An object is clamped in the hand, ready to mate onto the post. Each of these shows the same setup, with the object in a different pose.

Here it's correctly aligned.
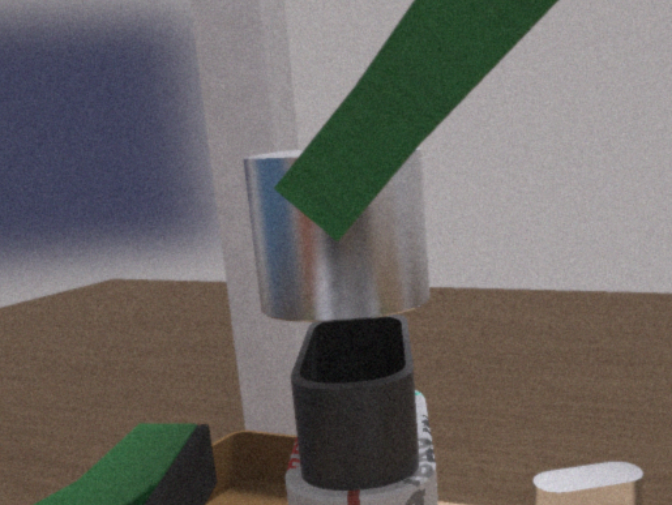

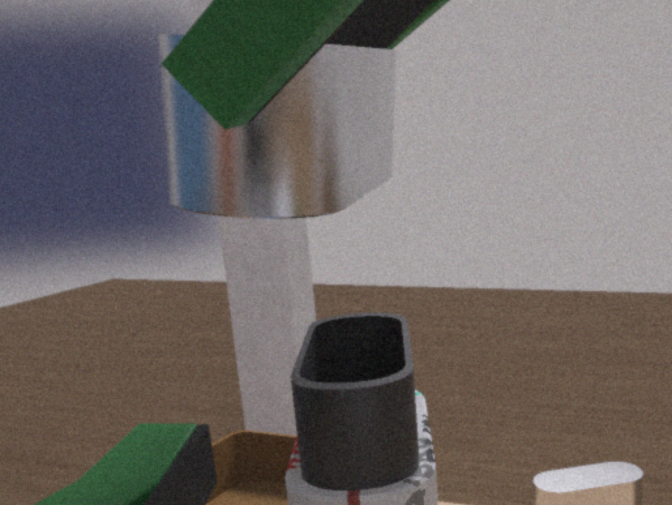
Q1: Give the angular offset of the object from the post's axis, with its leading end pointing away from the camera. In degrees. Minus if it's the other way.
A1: 5.6
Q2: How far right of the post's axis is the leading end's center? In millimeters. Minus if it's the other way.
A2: -7.7
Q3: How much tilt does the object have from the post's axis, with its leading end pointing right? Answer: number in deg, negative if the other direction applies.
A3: -5.3
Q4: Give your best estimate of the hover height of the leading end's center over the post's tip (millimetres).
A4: 27.9 mm

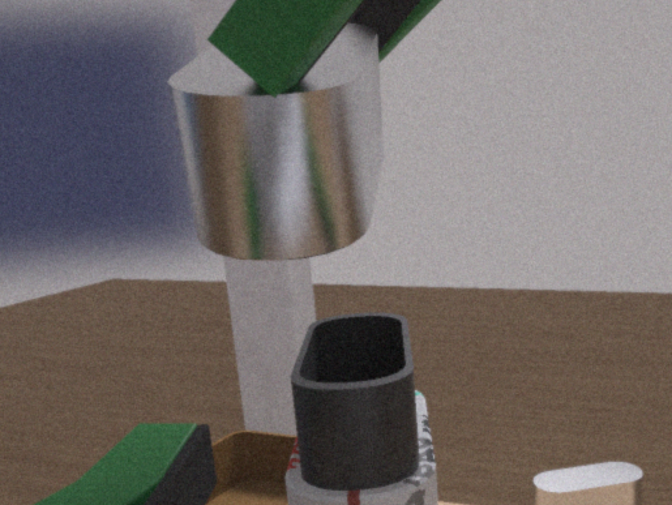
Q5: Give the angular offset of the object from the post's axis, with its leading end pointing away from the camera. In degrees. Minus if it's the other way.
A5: 15.5
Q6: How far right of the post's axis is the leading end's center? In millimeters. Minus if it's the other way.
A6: -6.8
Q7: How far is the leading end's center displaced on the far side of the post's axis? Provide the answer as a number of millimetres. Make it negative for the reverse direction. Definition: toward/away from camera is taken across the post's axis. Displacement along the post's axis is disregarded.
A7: 2.3
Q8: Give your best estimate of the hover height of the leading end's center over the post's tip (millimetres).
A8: 27.1 mm

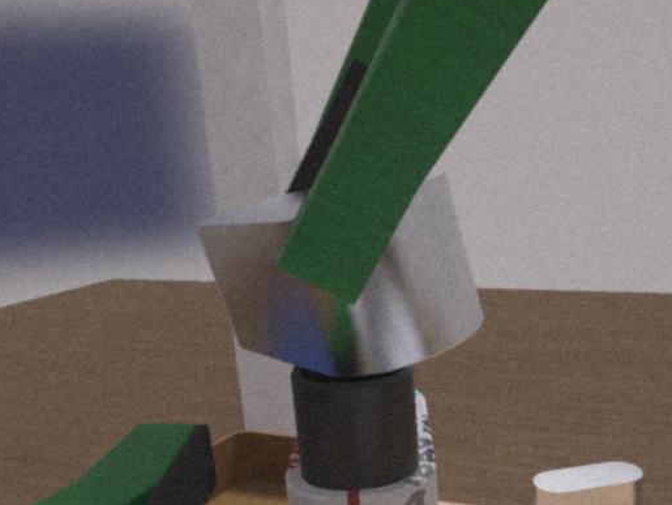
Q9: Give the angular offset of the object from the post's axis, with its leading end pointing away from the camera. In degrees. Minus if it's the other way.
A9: 0.7
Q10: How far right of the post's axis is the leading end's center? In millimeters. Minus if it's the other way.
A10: -0.8
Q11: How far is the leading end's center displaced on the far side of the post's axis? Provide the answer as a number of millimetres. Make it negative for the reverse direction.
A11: -8.5
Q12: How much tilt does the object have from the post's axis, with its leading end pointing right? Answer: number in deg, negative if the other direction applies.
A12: 12.2
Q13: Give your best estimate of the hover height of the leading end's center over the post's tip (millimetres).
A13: 4.4 mm

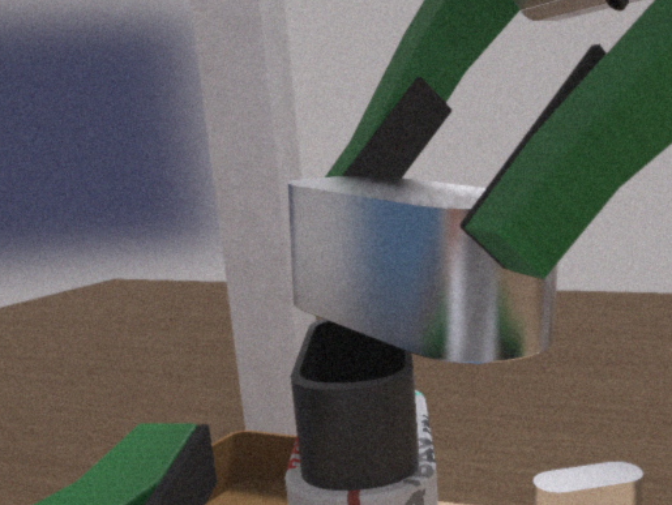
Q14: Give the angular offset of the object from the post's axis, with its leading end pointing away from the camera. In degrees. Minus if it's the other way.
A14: 1.7
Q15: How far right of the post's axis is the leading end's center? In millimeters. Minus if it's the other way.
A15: 10.5
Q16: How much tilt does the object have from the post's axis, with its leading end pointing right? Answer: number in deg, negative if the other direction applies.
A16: -3.6
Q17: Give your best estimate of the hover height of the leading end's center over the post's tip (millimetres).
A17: 4.0 mm

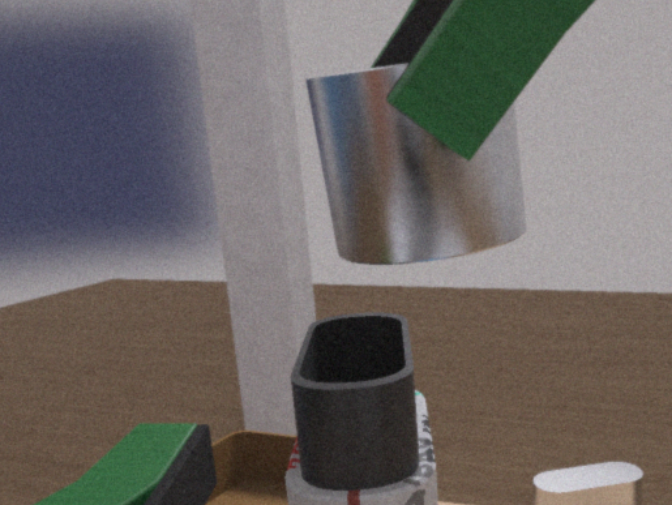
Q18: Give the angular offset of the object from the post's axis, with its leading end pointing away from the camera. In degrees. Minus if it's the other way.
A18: 4.4
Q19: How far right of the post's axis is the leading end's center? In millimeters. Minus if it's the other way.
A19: 13.6
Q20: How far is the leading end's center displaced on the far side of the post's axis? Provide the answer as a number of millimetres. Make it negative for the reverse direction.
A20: -13.3
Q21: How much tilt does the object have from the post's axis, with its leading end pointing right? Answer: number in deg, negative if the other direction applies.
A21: 5.0
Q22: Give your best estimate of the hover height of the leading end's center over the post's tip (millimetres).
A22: 23.0 mm

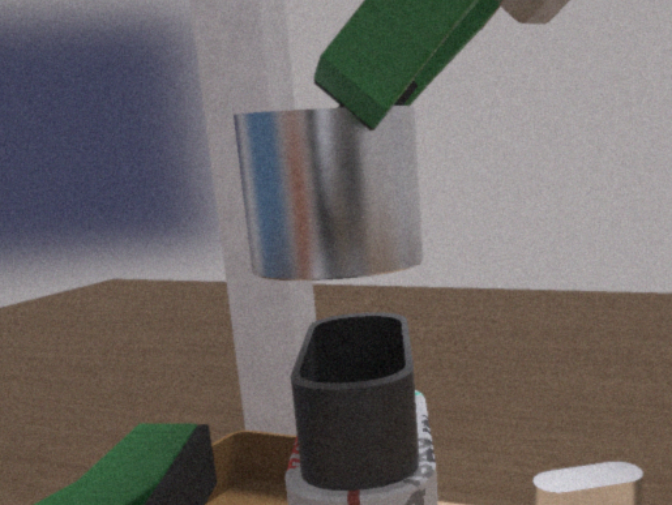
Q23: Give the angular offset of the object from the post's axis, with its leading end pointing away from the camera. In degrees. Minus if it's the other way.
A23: 0.0
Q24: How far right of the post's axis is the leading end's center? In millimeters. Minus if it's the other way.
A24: -0.6
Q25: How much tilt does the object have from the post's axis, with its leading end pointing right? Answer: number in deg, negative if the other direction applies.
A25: 0.0
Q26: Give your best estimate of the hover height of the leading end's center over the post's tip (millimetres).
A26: 16.9 mm

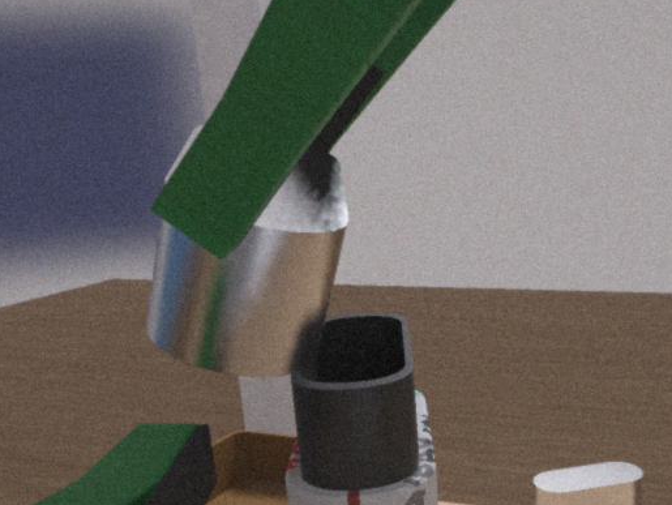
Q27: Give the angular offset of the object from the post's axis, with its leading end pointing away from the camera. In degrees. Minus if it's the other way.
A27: 12.7
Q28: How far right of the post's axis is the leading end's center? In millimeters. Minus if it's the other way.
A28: -18.5
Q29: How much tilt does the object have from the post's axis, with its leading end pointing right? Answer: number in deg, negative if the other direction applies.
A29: -16.1
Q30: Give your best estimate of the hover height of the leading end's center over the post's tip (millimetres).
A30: 10.0 mm
